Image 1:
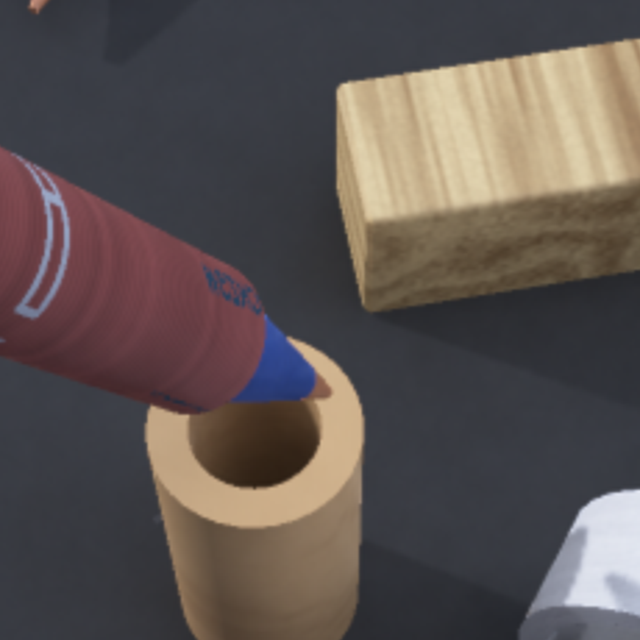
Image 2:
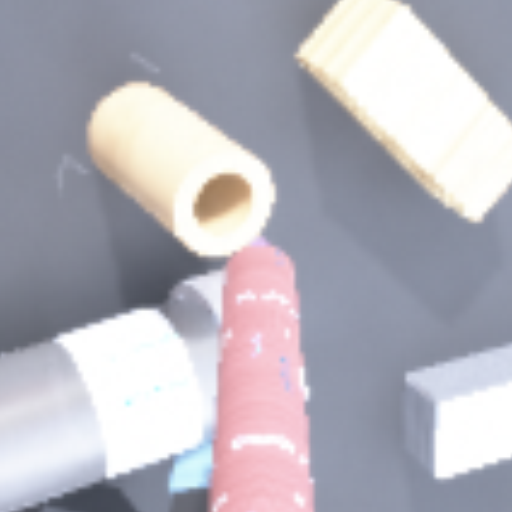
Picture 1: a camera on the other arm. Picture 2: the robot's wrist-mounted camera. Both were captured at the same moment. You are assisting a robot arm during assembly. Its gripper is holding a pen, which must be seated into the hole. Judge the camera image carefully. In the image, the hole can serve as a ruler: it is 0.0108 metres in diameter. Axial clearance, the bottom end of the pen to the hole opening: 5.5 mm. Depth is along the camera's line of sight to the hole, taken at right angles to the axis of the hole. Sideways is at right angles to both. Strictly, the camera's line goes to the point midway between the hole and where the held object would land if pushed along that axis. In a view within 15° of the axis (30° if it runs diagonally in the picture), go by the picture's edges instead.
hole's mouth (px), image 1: (254, 428)
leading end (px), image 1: (326, 392)
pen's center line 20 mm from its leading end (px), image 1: (207, 342)
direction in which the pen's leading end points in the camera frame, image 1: [0.41, 0.09, 0.91]
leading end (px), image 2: (258, 239)
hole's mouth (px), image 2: (223, 204)
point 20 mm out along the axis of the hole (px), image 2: (283, 251)
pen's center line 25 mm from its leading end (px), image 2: (259, 284)
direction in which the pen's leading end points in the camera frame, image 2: [-0.03, -0.37, 0.93]
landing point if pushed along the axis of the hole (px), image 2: (243, 226)
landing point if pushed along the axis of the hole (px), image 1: (326, 424)

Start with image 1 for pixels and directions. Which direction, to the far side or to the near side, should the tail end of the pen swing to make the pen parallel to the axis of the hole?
far side

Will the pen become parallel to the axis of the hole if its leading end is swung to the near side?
yes

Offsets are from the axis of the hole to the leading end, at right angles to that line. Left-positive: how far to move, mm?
5.8 mm

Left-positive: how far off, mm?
-5.8 mm

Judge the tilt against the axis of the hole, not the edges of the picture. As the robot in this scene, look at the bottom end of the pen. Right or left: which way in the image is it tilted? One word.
right

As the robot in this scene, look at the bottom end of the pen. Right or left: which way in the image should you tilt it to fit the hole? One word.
left
